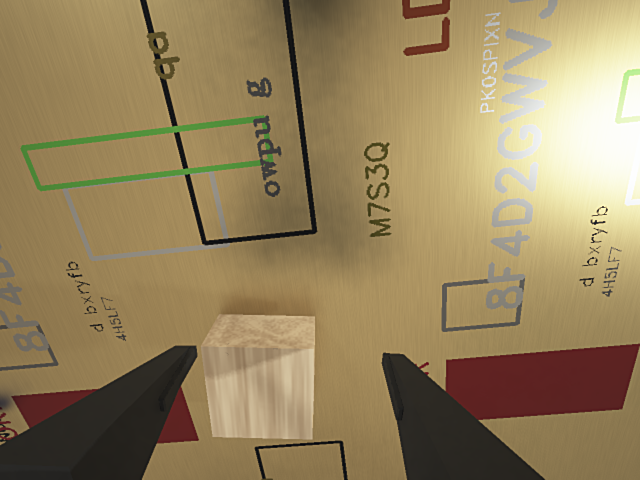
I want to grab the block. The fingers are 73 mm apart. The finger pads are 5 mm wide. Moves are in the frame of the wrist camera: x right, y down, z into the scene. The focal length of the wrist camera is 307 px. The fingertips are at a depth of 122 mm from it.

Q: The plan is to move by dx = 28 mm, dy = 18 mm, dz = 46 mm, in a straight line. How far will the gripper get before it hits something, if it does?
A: About 29 mm
